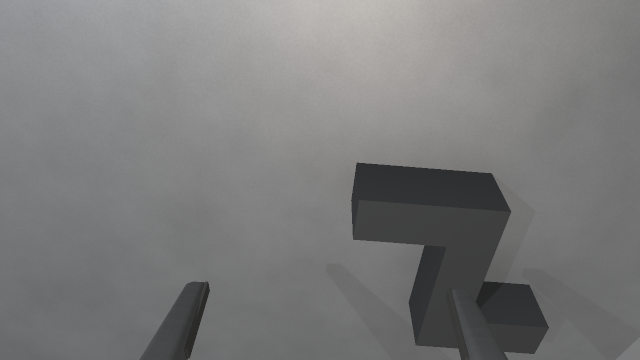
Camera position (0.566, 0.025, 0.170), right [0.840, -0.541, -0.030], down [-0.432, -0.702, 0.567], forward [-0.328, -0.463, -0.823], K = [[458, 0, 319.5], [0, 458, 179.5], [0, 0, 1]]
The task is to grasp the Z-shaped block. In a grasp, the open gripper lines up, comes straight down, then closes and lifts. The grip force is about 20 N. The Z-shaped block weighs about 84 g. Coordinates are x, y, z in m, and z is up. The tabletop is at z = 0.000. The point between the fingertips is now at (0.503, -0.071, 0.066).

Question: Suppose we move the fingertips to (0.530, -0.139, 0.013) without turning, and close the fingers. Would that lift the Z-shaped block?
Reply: Yes

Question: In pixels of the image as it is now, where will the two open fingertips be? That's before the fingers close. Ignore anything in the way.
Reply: (371, 263) and (537, 268)

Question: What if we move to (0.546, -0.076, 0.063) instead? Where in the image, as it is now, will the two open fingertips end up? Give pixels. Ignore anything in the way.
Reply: (326, 237) and (581, 243)

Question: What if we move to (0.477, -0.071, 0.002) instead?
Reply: (198, 200) and (366, 204)

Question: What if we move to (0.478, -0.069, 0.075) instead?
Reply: (140, 328) and (377, 335)

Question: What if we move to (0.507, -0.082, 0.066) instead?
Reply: (238, 300) and (470, 307)
